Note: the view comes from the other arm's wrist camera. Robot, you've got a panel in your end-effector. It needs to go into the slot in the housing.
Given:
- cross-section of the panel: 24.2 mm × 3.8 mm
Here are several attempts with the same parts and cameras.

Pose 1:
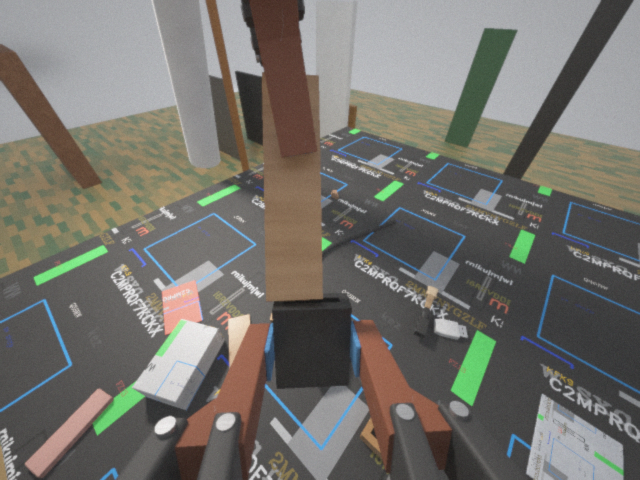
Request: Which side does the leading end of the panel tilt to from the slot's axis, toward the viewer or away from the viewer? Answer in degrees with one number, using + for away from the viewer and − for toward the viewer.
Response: -16.3
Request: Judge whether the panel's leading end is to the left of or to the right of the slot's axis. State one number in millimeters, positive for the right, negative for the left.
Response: -7.4
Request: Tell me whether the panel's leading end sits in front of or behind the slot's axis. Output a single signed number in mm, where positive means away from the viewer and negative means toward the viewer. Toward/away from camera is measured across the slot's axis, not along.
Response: -0.6
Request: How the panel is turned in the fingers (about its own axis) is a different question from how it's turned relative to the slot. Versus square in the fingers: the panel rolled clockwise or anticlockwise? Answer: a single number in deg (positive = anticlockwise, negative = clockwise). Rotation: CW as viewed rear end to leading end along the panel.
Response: -0.1
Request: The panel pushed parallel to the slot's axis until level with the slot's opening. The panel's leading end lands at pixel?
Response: (294, 301)
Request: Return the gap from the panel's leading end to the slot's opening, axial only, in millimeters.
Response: 1.2 mm

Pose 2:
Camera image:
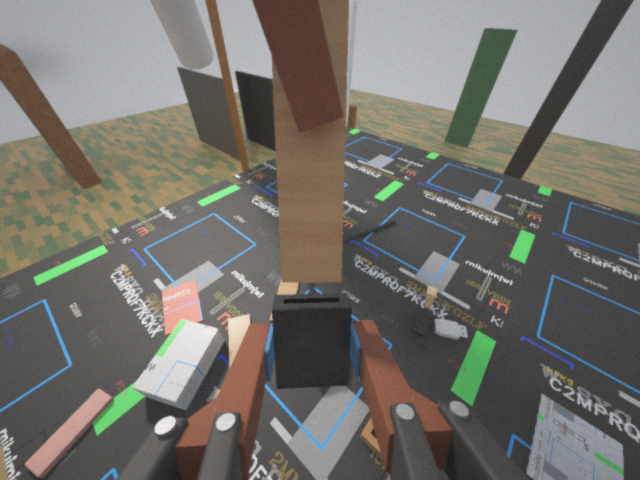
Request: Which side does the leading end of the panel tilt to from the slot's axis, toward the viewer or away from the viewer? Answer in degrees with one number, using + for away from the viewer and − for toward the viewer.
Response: 0.0
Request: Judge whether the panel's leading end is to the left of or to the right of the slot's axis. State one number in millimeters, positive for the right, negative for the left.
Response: +0.1
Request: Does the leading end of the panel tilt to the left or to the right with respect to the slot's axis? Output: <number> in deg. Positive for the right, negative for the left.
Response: 0.0
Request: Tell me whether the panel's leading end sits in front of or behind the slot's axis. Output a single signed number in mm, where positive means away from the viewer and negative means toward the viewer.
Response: -3.7
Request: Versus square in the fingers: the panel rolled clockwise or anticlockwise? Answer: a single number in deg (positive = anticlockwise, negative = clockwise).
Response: -4.7
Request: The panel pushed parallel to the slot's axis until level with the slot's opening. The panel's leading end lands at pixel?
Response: (311, 304)
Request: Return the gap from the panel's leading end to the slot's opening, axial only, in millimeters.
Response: 11.3 mm

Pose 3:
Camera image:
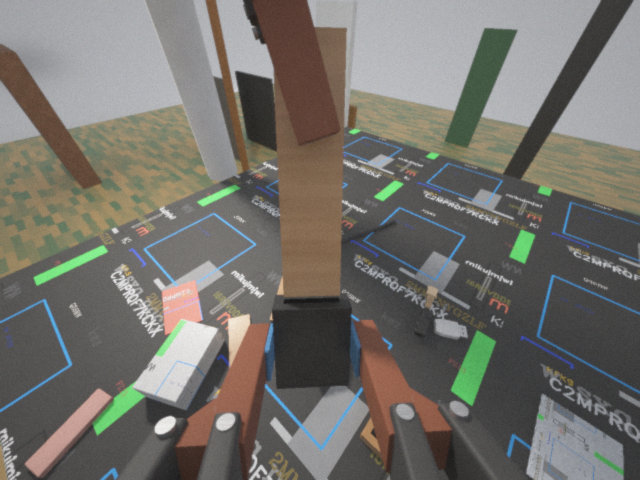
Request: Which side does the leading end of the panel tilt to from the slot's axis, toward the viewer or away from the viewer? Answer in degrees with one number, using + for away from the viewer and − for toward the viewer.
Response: 0.0
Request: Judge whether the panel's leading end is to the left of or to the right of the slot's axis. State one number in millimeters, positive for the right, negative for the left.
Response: 0.0
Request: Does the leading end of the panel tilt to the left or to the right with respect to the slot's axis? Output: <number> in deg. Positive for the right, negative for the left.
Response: 0.0
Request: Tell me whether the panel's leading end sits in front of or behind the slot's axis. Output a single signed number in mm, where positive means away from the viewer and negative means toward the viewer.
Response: 0.0
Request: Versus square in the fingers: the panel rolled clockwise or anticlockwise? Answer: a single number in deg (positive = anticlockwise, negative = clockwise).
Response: 0.0
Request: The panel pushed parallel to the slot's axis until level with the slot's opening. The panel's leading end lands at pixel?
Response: (311, 300)
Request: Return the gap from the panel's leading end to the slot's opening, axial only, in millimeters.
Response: 3.0 mm

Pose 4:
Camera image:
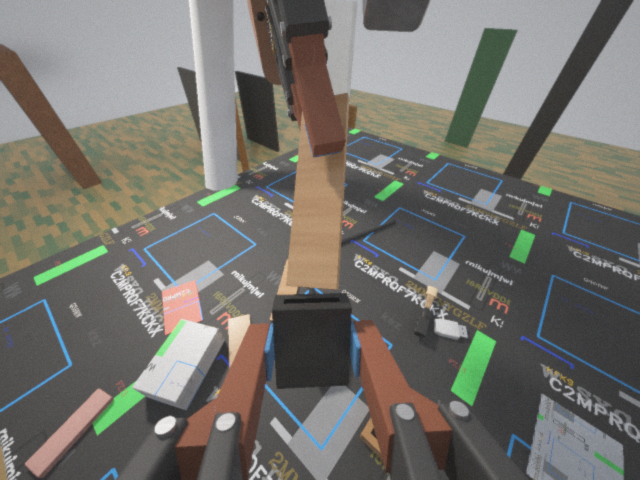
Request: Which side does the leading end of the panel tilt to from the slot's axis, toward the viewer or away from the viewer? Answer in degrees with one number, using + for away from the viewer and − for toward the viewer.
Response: -26.3
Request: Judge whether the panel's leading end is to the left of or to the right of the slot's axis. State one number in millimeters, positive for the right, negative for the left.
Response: 0.0
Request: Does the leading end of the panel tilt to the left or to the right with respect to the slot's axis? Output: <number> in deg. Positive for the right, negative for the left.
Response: -4.9
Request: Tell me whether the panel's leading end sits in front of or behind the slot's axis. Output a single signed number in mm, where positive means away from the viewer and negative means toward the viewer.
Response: +4.7
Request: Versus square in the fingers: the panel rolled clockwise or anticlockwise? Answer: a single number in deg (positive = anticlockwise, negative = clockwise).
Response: -23.0
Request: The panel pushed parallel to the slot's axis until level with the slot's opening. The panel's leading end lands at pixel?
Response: (311, 295)
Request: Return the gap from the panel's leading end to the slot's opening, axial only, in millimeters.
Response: 3.8 mm

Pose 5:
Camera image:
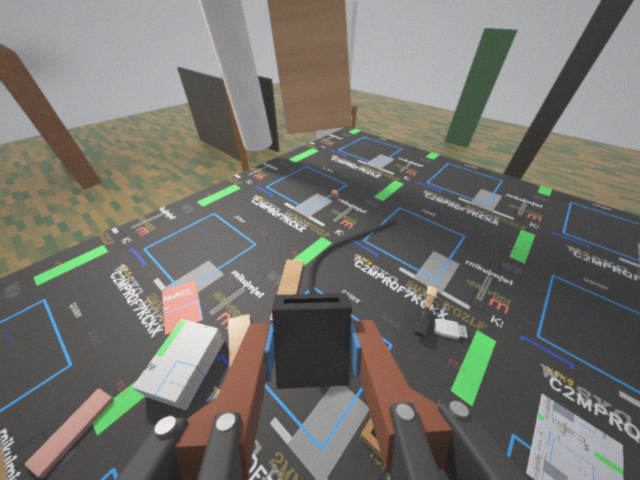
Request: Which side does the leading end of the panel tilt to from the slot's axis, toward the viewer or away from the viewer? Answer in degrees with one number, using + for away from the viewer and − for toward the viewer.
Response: +6.6
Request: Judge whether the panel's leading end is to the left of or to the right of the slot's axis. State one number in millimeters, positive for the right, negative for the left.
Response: +3.4
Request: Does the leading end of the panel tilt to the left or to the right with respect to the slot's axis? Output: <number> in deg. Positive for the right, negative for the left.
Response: +6.5
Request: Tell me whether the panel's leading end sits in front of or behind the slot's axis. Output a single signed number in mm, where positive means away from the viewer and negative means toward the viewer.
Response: +2.7
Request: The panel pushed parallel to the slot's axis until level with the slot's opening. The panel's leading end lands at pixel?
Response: (319, 297)
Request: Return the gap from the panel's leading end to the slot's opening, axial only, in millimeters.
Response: 69.7 mm
